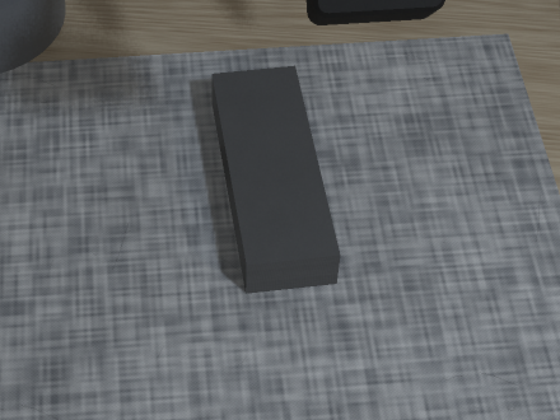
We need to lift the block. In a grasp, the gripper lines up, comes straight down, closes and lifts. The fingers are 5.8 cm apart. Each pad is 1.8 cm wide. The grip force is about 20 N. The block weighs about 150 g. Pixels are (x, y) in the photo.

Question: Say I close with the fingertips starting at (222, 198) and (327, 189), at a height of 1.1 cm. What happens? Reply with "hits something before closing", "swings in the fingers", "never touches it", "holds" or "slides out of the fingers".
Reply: holds
